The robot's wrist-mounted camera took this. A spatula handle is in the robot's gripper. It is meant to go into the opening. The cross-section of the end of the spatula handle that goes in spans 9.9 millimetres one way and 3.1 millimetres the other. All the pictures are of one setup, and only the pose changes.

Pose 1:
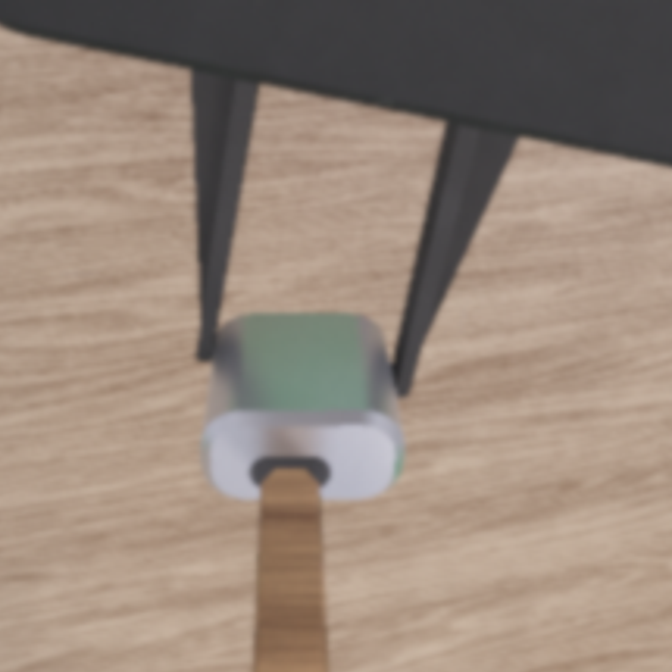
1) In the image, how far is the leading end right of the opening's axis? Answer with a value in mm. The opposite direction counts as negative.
0
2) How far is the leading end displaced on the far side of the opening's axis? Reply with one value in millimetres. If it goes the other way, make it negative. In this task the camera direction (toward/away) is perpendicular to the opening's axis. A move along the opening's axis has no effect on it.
0
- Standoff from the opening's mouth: 0 mm

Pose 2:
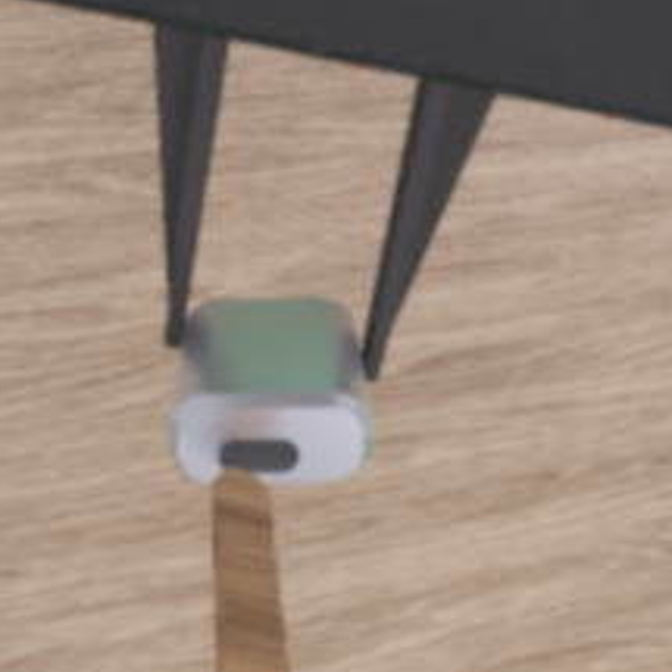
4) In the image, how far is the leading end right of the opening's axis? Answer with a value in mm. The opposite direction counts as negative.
-3
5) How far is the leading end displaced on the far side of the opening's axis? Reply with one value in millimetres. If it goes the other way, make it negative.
3
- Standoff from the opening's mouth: 1 mm

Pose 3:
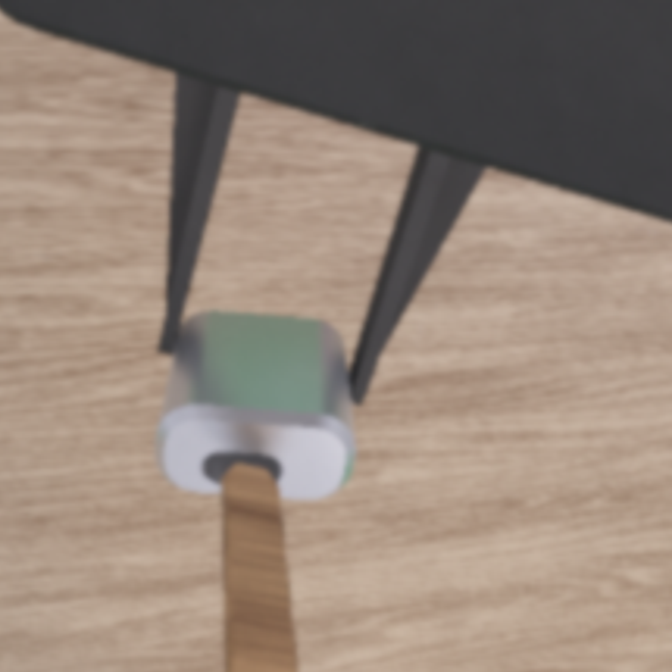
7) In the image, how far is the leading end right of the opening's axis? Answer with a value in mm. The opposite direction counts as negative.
1
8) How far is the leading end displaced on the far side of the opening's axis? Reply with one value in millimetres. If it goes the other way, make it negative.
-2
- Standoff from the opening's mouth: 3 mm

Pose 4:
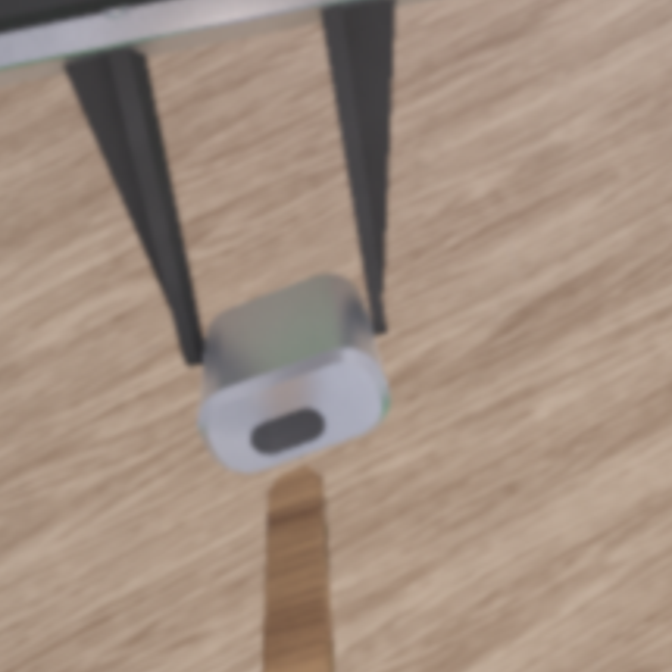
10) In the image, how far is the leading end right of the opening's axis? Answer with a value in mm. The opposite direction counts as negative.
1
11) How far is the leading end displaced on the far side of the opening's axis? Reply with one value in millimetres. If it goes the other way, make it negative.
2
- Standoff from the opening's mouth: 10 mm

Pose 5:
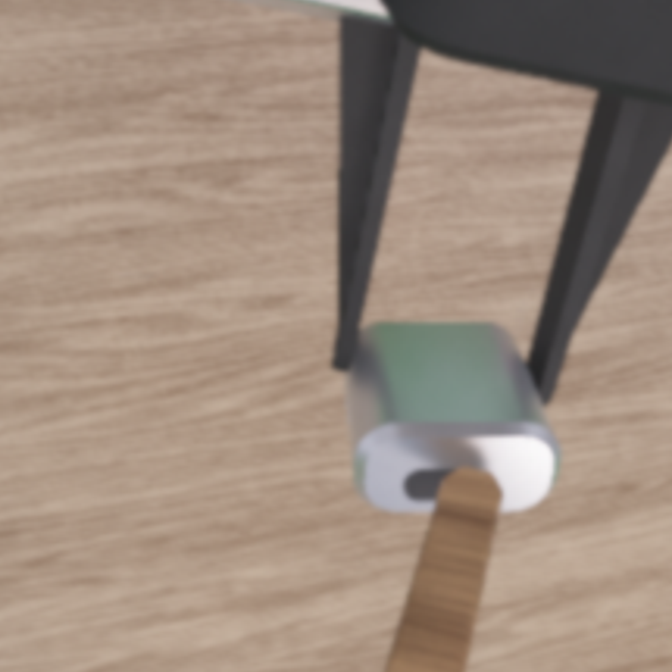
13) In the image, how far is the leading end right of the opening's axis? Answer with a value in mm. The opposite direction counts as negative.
5
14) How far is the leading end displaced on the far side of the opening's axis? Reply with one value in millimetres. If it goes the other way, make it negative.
-2
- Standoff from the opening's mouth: 1 mm

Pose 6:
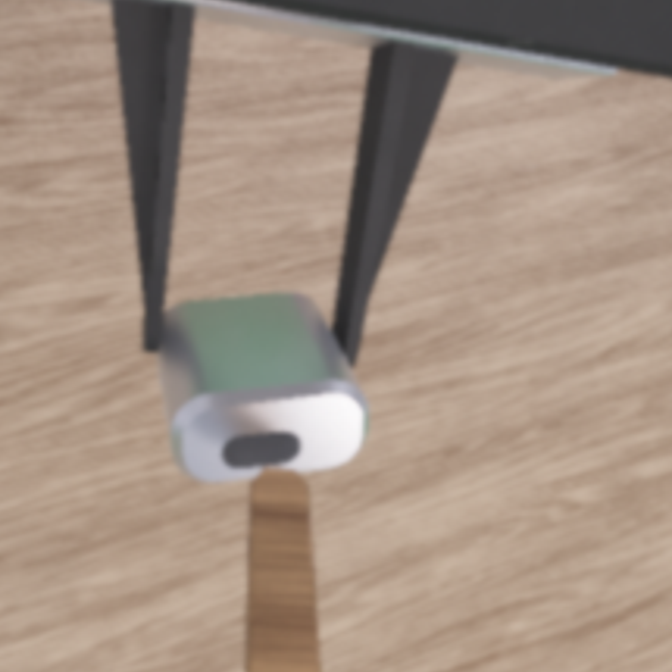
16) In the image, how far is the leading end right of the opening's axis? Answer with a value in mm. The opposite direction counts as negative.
2
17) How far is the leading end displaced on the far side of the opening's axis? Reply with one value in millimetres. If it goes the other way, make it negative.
2
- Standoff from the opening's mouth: 4 mm

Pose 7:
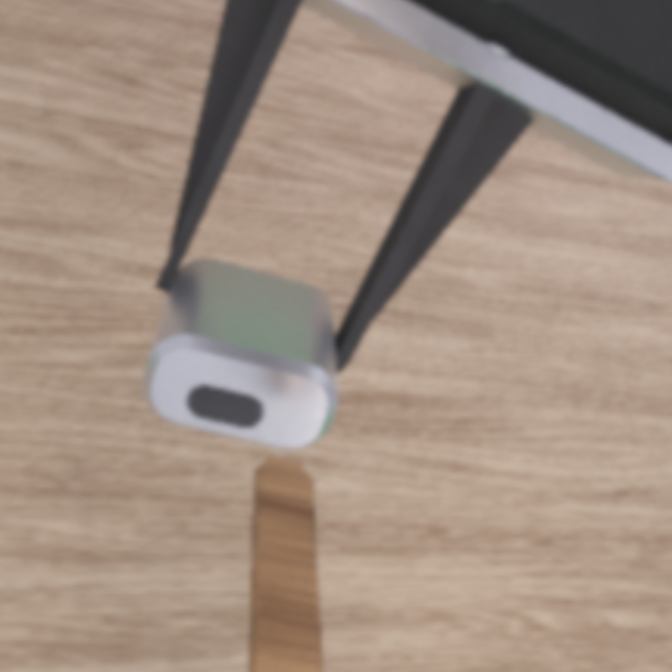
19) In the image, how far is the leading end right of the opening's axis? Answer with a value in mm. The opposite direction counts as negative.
11
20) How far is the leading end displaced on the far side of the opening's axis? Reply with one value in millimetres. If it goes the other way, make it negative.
3
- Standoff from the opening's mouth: 12 mm

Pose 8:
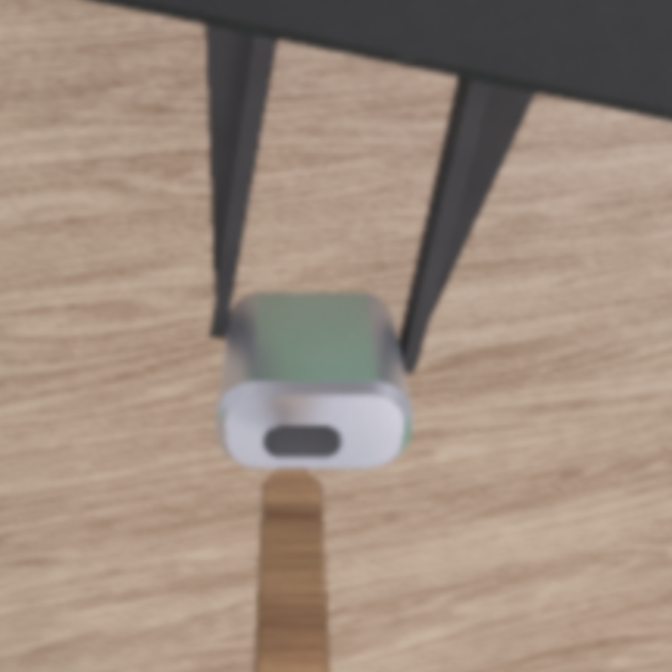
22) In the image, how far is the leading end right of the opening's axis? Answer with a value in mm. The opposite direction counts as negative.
-2
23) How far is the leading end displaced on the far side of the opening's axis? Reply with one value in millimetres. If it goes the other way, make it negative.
0
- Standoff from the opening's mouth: 8 mm
